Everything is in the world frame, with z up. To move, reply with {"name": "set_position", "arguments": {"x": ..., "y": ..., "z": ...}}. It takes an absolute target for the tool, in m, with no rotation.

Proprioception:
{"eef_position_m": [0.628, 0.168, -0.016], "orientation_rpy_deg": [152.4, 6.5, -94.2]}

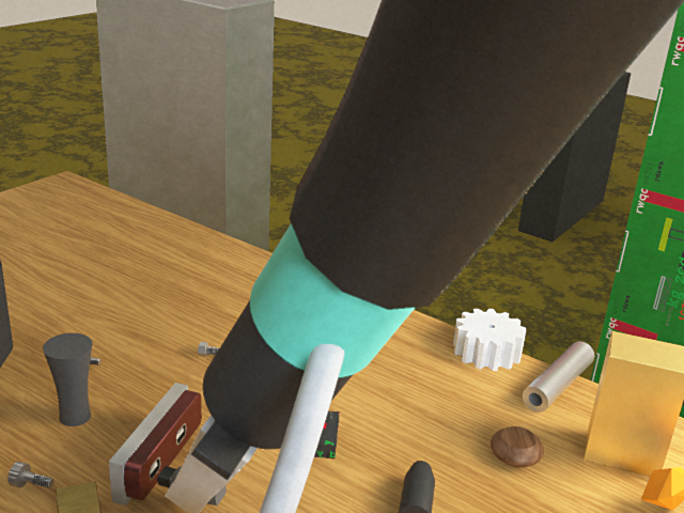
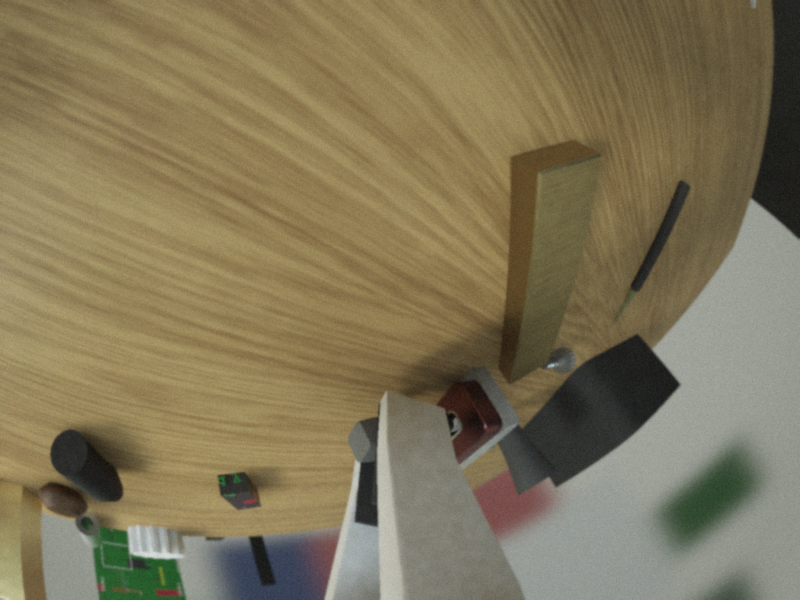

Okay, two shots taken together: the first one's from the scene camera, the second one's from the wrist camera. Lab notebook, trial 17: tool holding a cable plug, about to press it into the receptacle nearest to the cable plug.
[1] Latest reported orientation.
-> [152.4, 6.5, -94.2]
